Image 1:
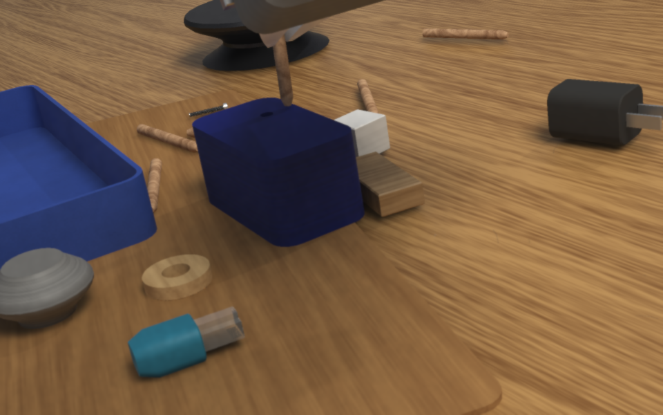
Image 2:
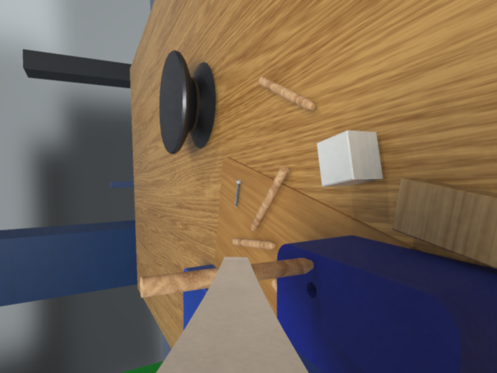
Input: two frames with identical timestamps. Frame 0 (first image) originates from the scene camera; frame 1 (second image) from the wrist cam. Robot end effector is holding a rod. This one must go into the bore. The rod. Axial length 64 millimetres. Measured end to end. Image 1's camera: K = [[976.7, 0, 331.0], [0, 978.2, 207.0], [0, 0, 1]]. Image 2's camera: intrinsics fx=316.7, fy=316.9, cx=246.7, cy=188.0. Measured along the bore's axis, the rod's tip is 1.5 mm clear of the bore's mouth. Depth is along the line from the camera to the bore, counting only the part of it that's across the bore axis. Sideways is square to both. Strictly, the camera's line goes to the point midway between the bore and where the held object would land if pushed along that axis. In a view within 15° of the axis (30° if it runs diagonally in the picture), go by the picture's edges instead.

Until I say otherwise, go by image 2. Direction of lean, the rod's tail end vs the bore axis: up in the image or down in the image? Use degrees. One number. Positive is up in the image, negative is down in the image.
1.9

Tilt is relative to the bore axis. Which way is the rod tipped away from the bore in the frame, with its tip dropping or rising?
dropping

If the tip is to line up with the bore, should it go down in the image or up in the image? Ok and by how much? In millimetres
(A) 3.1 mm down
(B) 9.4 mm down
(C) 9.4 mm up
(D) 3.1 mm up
B

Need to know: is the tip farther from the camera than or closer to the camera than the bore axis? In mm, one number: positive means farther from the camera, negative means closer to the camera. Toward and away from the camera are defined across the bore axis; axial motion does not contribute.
-5.7
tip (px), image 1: (288, 105)
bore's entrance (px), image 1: (266, 114)
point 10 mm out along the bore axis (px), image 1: (262, 93)
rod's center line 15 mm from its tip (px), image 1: (283, 73)
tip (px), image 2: (311, 264)
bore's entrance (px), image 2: (311, 289)
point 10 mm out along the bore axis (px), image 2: (291, 294)
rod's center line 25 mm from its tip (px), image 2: (255, 272)
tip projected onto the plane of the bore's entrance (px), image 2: (313, 264)
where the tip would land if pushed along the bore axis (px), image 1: (288, 108)

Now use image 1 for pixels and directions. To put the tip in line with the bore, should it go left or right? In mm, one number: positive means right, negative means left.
-10.5

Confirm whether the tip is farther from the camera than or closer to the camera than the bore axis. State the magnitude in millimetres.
3.3 mm farther
